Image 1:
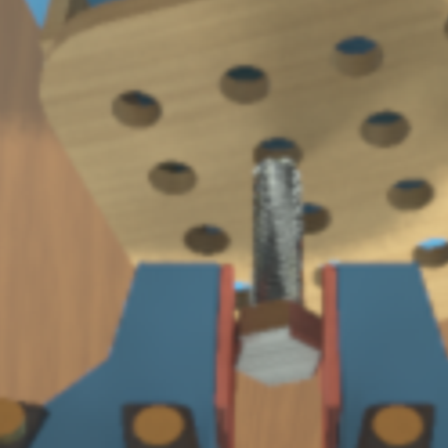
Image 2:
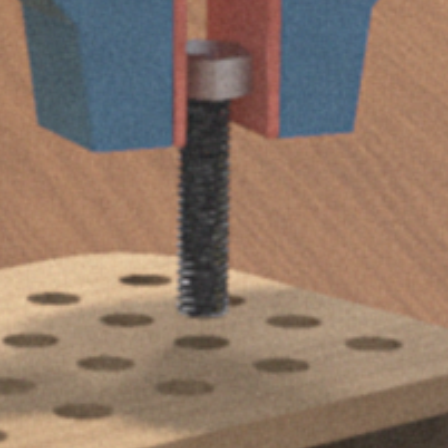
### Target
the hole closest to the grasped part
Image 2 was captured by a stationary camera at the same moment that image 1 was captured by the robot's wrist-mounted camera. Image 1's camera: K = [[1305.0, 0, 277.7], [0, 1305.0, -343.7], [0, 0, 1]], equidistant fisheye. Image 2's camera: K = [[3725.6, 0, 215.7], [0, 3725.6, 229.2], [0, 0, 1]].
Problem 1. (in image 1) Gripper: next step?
It's lined up and straight, so slide it straight in.
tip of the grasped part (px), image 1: [277, 173]
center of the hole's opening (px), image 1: [277, 155]
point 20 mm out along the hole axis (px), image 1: [277, 274]
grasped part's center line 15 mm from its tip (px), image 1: [277, 263]
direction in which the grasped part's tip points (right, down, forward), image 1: [0.00, -0.37, 0.93]
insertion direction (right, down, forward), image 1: [0.00, -0.37, 0.93]
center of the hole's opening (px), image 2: [202, 342]
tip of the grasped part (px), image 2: [202, 313]
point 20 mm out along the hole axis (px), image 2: [204, 163]
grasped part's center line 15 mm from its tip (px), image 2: [203, 178]
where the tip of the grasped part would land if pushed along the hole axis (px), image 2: [201, 342]
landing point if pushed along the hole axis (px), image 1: [277, 155]
